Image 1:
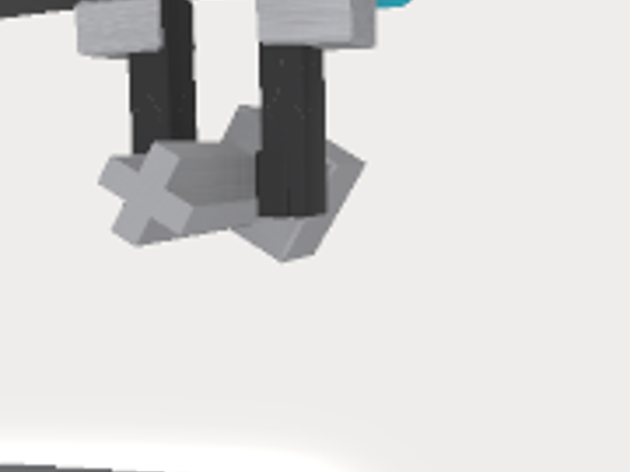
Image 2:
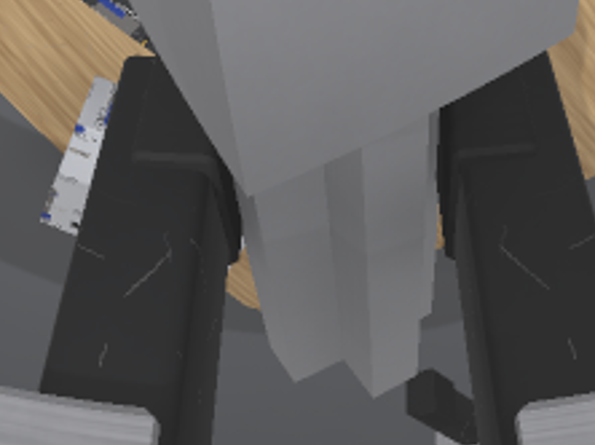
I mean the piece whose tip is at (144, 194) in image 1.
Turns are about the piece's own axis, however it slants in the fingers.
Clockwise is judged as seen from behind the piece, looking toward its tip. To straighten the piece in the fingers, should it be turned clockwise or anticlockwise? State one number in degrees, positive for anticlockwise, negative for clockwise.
-30

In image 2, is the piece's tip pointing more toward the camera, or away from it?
Away
